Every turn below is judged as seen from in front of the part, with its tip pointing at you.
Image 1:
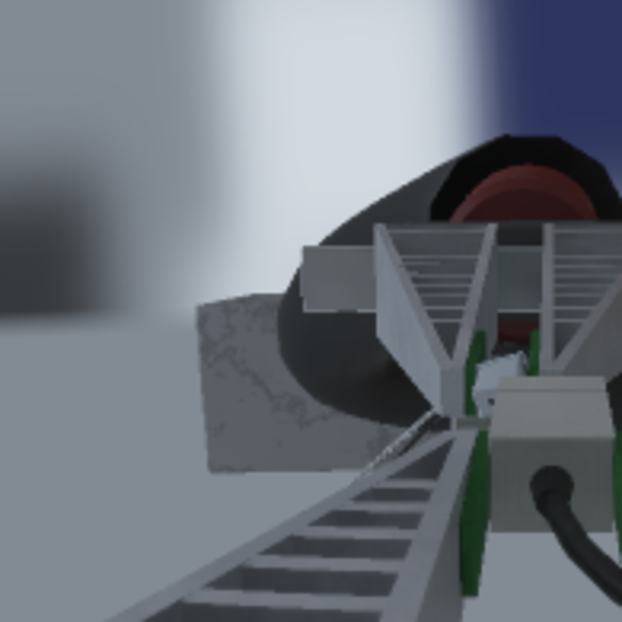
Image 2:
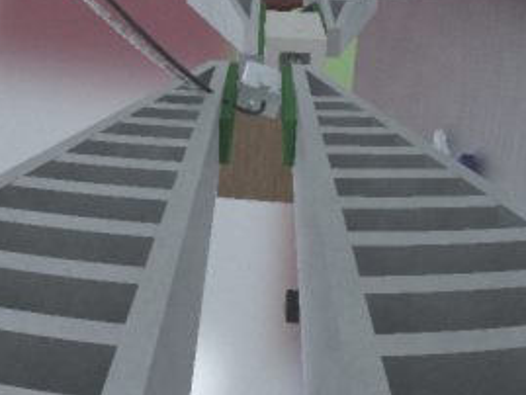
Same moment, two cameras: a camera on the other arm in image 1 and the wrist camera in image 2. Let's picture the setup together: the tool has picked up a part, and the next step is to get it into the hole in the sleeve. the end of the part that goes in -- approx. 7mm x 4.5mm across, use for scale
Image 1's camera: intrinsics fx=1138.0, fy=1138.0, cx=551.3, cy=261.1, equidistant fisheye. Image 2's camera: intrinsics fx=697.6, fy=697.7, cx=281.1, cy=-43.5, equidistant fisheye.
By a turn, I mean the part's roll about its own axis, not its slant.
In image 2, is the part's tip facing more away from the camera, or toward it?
away
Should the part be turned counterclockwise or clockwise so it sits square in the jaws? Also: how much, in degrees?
16° clockwise
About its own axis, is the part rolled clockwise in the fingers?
no
